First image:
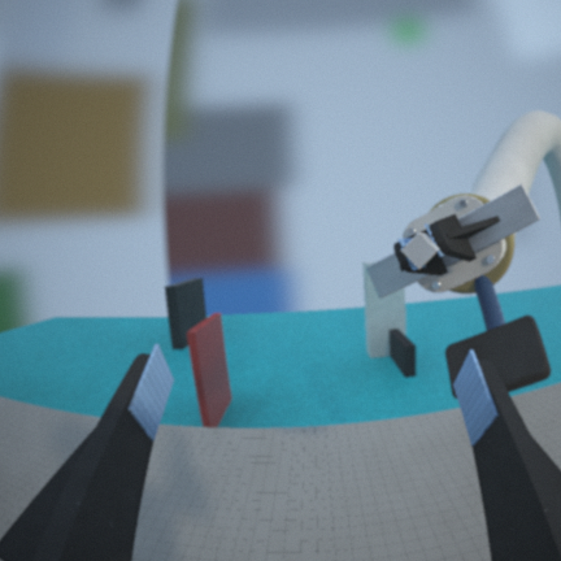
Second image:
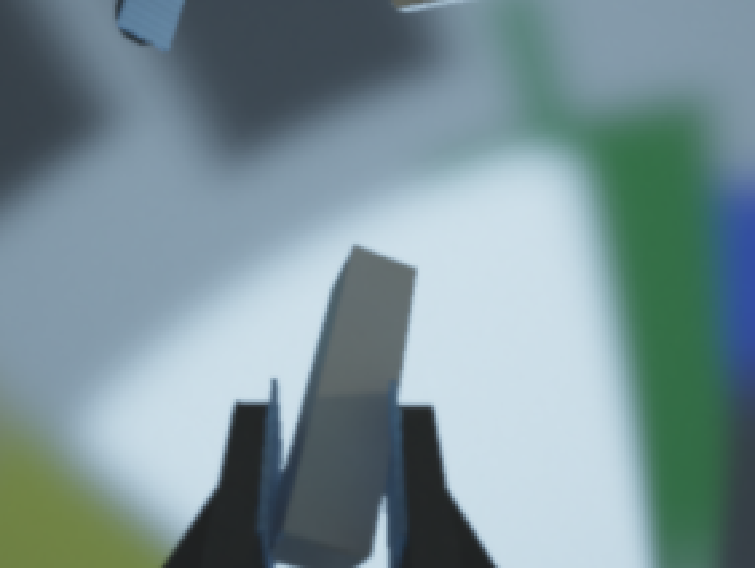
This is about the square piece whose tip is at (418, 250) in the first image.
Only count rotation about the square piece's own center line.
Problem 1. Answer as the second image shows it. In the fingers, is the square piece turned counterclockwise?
No
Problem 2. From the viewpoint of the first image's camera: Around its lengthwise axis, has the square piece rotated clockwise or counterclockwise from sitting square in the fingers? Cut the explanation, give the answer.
Counterclockwise
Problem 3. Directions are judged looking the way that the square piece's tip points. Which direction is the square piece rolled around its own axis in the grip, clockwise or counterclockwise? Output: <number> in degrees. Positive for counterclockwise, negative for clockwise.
-18.4
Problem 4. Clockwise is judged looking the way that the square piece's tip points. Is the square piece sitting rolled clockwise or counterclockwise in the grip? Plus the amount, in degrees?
Clockwise, 18.4 degrees
